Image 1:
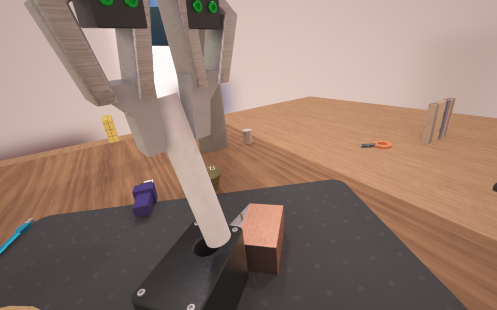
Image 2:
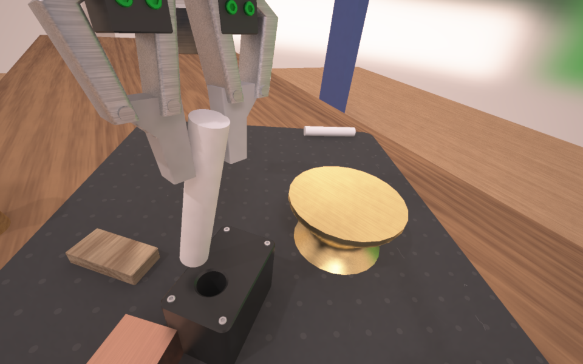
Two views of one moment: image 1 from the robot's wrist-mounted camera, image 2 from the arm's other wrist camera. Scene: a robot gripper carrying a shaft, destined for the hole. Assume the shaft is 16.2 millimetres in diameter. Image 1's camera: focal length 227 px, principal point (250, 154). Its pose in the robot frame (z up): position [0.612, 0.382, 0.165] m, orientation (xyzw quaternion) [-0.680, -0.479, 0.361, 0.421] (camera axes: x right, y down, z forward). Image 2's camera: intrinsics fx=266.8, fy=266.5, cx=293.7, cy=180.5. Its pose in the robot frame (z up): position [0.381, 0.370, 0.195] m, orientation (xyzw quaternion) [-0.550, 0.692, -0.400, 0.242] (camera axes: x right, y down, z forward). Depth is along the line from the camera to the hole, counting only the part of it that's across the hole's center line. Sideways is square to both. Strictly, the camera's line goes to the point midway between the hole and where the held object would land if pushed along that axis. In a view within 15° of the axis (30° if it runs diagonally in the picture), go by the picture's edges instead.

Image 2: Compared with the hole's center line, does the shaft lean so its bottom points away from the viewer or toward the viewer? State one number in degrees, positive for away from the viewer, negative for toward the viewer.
6
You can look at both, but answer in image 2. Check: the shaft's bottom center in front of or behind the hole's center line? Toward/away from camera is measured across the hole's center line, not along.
Behind
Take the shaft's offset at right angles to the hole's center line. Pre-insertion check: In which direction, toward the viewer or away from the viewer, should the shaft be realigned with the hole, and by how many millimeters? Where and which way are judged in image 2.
Toward the viewer, 11.9 mm
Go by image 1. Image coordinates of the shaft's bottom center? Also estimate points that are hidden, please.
(218, 238)
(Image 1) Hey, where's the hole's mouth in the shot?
(206, 245)
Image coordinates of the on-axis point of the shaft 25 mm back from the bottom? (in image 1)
(205, 205)
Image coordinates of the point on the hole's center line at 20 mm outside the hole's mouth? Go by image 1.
(201, 221)
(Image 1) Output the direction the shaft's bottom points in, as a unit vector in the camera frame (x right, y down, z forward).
[0.27, 0.90, 0.34]
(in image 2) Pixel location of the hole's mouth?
(211, 282)
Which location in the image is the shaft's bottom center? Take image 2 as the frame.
(194, 255)
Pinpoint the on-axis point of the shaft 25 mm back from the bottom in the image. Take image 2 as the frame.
(197, 227)
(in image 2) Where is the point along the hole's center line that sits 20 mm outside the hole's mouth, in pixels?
(208, 260)
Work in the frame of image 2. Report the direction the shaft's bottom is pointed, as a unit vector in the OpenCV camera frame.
[-0.28, 0.77, 0.57]
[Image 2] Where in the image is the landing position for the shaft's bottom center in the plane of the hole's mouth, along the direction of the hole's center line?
(196, 269)
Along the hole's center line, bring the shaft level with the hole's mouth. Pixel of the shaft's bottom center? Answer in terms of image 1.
(221, 253)
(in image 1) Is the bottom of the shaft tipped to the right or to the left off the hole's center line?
Right
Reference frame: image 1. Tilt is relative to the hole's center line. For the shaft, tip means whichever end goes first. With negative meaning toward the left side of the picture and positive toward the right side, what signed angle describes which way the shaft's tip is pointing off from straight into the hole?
+9°
